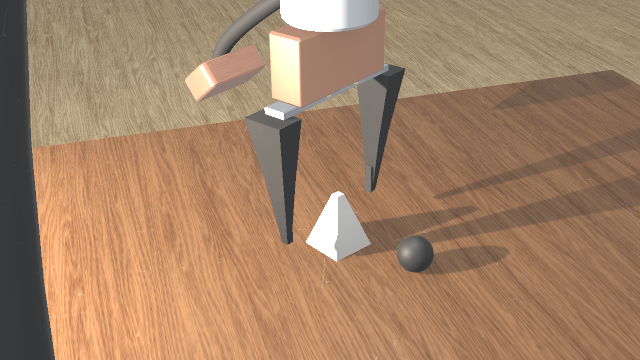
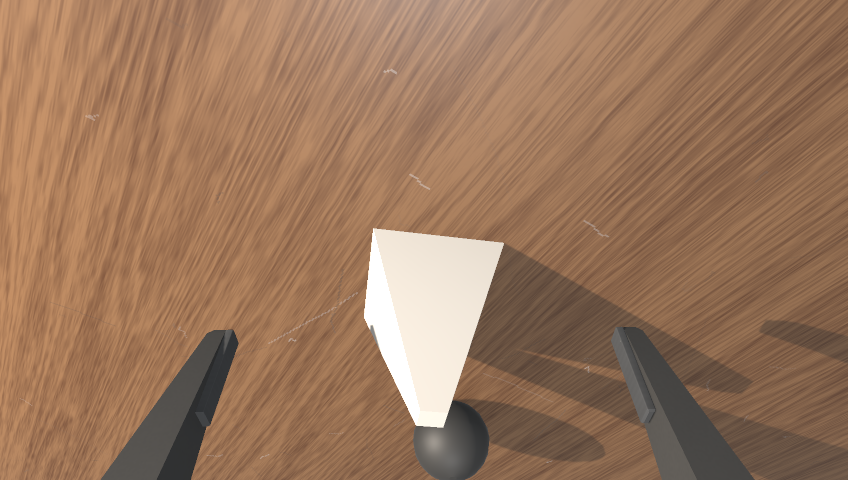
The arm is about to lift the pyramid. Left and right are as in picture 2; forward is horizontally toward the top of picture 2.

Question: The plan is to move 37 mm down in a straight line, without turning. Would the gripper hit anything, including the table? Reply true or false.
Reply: true
